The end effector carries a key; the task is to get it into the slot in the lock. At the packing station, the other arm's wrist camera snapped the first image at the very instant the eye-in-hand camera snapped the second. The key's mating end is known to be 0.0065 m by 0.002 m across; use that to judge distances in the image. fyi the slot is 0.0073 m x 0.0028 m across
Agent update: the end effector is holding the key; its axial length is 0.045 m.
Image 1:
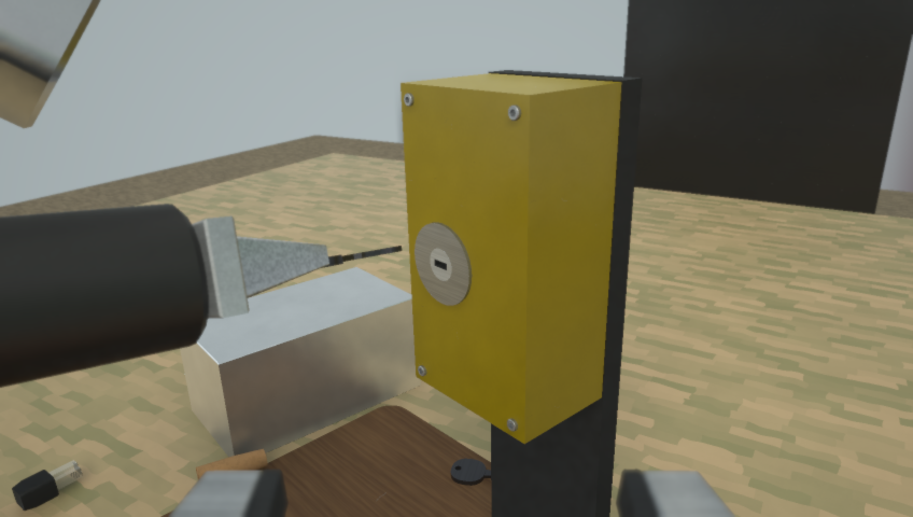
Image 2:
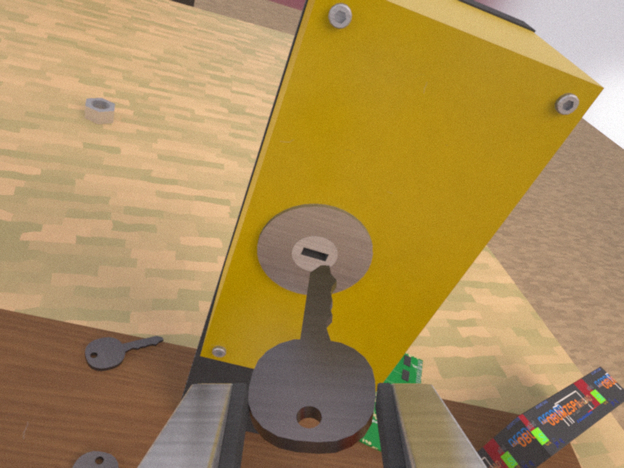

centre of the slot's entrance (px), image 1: (440, 264)
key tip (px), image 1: (400, 248)
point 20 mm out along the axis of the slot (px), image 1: (396, 279)
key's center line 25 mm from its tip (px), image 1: (335, 260)
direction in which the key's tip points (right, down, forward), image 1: [0.81, -0.17, 0.56]
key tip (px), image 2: (325, 268)
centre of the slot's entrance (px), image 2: (314, 254)
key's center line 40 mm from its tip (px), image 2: (309, 419)
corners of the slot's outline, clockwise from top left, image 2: (303, 247), (329, 254), (325, 261), (300, 254)
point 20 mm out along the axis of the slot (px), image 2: (312, 308)
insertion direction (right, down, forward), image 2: [0.03, -0.61, 0.79]
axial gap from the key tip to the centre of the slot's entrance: 17.2 mm
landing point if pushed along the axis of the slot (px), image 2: (325, 224)
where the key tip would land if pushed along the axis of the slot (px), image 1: (438, 237)

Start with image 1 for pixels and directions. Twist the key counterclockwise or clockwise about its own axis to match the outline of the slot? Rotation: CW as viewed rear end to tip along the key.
clockwise

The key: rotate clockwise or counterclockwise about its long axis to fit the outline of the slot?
clockwise

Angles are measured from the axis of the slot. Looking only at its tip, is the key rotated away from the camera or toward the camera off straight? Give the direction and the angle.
Toward the camera, 3°

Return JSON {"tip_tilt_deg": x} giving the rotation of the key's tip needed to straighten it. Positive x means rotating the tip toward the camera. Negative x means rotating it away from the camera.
{"tip_tilt_deg": -3}

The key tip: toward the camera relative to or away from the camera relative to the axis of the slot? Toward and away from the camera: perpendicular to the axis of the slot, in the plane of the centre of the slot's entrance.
toward

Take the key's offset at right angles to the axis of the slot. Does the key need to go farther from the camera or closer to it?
Farther from the camera, by 3.8 mm.

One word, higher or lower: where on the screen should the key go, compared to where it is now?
lower

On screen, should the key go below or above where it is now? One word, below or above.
below

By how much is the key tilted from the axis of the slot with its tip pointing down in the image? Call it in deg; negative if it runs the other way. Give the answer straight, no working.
5

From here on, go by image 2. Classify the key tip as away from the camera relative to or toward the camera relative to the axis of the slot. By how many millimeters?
toward, 10.2 mm
